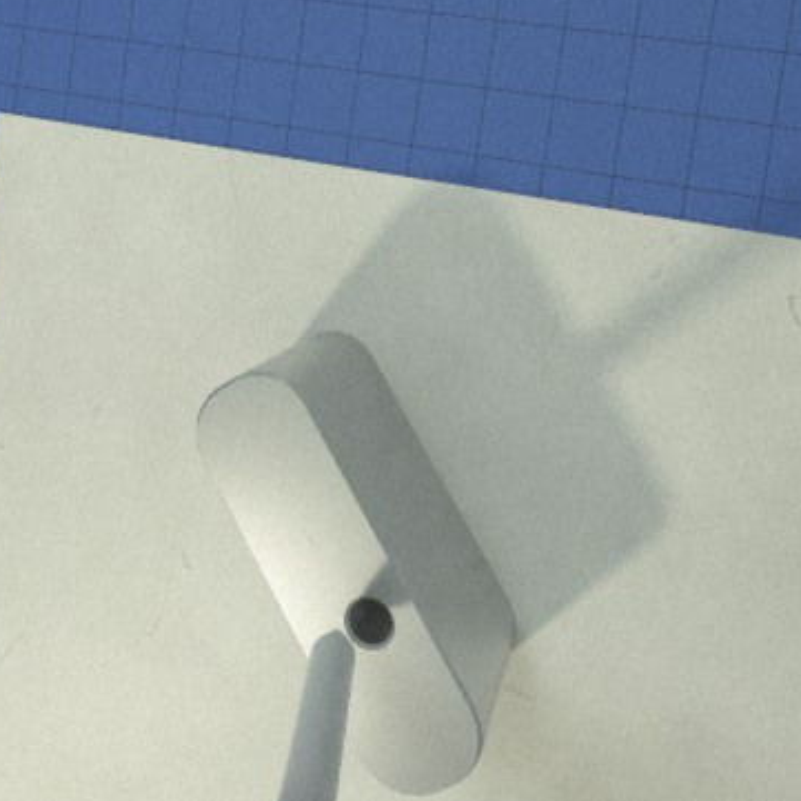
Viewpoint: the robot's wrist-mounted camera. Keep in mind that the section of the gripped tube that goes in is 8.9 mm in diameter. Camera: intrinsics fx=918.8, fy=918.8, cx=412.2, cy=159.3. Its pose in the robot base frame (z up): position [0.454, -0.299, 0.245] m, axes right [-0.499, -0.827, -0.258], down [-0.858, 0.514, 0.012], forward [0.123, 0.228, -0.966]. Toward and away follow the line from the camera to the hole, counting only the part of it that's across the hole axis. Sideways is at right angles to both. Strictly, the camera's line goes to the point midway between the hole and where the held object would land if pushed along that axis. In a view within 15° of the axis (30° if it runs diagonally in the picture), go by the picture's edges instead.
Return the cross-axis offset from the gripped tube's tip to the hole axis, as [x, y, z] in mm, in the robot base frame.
[-2.3, -5.2, 0.0]

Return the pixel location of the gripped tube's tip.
(336,633)

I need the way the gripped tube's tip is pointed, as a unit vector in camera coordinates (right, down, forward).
[0.01, -0.02, 1.00]

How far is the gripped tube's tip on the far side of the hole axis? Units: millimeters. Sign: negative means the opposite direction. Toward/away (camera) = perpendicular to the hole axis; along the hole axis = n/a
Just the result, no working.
4

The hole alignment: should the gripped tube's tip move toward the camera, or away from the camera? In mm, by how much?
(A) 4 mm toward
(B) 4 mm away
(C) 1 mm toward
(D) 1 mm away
A

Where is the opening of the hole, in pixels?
(369,623)

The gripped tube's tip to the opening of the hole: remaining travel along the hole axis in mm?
4 mm

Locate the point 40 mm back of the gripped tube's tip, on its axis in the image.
(313,766)

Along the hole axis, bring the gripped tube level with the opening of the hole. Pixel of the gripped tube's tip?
(343,623)

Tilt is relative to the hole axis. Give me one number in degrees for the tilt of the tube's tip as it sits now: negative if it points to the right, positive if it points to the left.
+12°

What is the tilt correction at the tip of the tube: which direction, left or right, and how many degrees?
Right, 12°

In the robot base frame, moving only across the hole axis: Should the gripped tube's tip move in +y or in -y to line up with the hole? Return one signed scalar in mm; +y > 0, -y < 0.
-5

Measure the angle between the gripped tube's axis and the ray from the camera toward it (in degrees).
29 degrees

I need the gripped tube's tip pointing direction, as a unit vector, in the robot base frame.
[0.13, 0.21, -0.97]

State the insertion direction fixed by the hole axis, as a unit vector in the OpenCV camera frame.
[0.26, -0.01, 0.97]

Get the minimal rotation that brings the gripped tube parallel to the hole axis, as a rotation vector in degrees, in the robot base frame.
[-12, 8, 0]

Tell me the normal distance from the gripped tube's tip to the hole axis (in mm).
6 mm
